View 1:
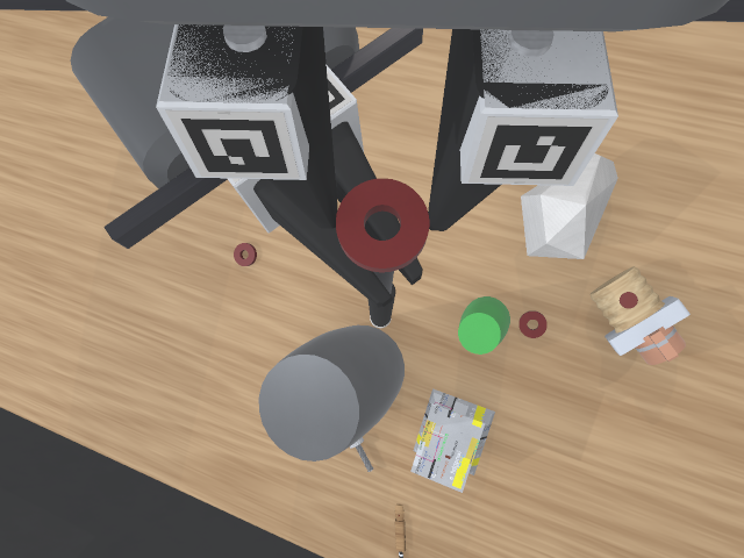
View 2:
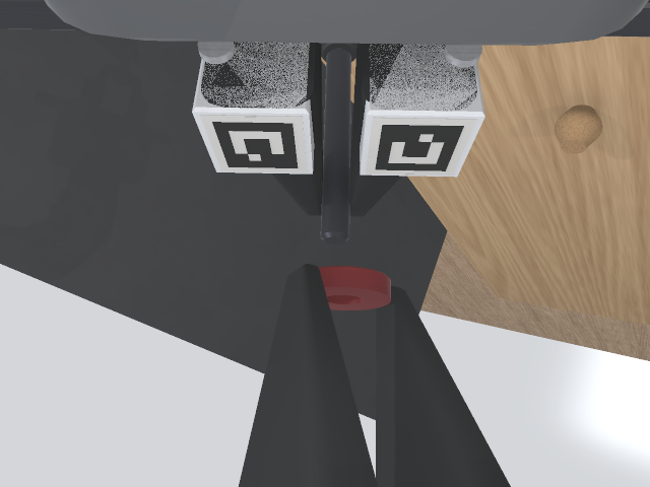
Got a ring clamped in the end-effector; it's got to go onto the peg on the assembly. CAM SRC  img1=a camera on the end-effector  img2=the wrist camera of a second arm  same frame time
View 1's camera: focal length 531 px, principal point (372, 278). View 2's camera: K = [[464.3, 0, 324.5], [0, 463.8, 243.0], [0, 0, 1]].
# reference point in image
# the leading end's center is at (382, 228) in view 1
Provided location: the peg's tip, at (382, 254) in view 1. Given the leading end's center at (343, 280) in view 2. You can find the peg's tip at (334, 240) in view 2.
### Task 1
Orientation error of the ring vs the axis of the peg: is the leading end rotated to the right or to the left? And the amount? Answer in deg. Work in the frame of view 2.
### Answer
right, 1 degree
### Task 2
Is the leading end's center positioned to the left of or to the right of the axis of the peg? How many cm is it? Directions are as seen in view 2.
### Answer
right, 0.24 cm
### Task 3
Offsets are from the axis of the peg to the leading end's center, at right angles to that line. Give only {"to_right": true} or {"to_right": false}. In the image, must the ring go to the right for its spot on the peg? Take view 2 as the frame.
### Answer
{"to_right": false}
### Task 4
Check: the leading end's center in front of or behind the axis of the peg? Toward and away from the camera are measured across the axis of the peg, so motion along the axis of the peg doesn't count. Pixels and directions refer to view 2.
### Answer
in front
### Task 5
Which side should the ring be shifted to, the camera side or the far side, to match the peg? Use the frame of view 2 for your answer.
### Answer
The far side, 3.1 mm.
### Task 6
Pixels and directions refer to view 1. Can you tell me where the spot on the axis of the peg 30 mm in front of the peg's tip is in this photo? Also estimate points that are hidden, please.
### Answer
(383, 221)
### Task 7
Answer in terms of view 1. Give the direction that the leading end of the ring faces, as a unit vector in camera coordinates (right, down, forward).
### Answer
[0.03, 0.19, 0.98]
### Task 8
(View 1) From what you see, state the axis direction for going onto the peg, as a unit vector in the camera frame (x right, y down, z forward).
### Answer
[0.01, 0.19, 0.98]
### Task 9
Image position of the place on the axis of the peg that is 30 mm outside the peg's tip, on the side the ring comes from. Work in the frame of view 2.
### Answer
(332, 360)
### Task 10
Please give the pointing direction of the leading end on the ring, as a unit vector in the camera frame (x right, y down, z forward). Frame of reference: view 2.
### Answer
[0.04, -0.93, 0.36]
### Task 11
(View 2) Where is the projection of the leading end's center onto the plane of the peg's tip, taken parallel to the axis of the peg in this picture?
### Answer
(344, 236)
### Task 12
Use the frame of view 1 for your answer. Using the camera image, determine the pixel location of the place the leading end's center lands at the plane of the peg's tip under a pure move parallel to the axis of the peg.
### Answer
(382, 240)
